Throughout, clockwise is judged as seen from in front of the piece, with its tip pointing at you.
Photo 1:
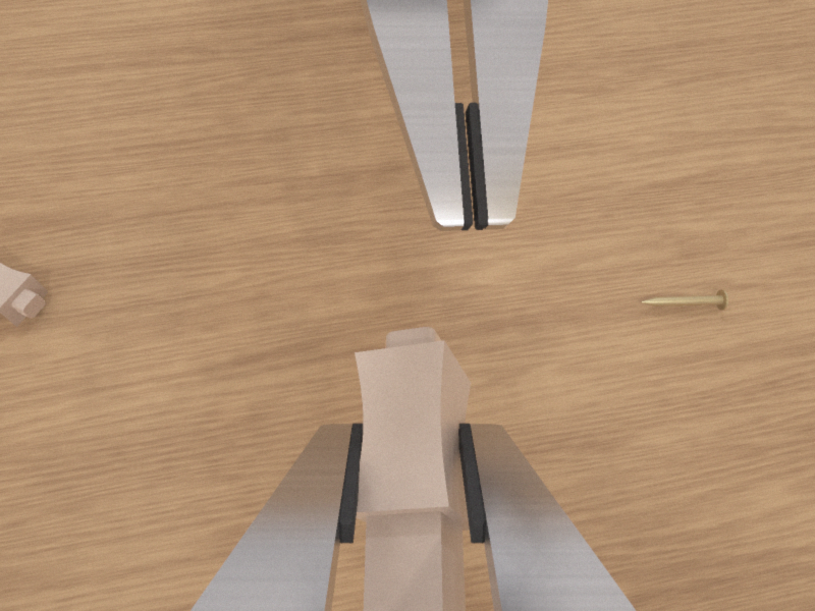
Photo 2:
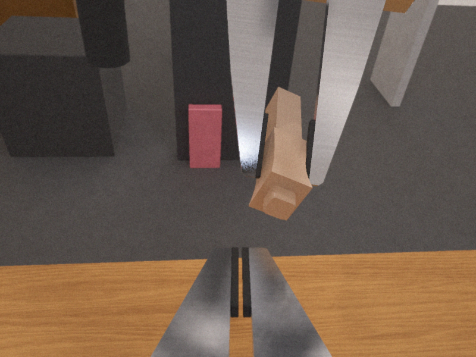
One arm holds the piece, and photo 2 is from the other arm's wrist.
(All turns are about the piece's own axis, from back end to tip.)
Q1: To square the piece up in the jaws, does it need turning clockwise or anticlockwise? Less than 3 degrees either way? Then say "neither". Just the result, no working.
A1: anticlockwise
